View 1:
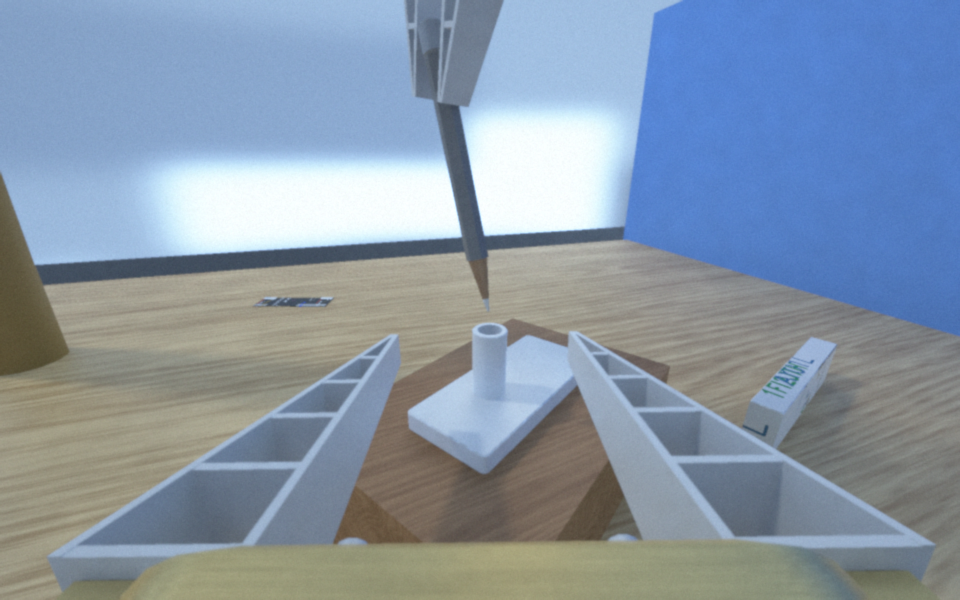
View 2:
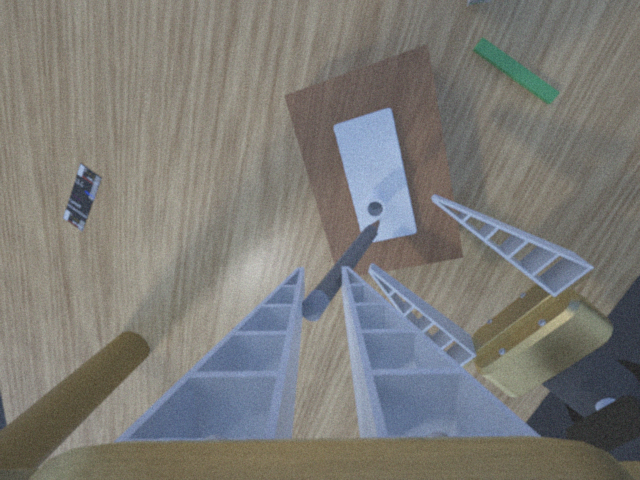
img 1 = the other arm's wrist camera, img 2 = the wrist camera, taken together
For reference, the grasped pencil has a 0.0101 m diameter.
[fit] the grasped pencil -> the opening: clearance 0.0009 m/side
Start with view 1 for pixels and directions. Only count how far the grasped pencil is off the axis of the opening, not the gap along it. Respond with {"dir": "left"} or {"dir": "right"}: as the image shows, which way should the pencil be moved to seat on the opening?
{"dir": "right"}

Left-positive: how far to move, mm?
-0.9 mm

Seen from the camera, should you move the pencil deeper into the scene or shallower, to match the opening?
Deeper

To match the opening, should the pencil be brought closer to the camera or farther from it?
Farther

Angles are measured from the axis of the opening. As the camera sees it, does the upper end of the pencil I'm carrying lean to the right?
No

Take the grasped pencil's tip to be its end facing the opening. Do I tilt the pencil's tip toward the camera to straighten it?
No.

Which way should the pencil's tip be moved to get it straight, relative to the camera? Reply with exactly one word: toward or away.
away

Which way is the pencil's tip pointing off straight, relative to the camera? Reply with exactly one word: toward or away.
toward
